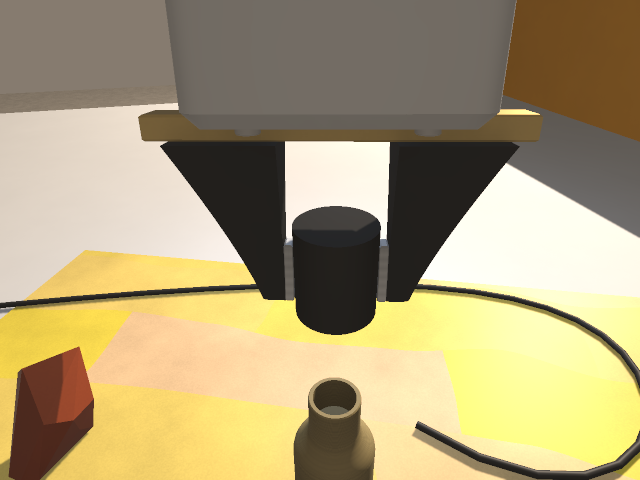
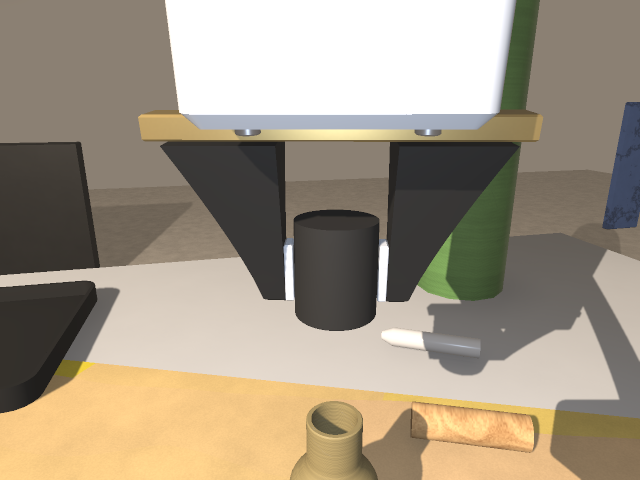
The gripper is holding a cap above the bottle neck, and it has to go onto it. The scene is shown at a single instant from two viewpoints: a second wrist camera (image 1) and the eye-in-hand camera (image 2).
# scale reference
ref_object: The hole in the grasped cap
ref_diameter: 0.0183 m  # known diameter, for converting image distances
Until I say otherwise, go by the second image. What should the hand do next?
It's lined up and straight, so push it straight on.
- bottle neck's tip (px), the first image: (334, 396)
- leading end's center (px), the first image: (335, 308)
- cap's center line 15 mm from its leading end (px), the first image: (335, 263)
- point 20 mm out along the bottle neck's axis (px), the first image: (335, 350)
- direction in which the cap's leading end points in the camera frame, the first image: [0.01, 0.87, 0.49]
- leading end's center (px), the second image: (335, 312)
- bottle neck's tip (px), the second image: (334, 418)
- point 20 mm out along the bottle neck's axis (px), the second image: (335, 359)
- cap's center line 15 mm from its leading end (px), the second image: (336, 261)
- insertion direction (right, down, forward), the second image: [0.00, 0.96, 0.29]
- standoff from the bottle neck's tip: 35.2 mm
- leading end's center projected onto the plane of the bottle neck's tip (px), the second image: (334, 418)
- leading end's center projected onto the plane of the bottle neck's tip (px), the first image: (334, 396)
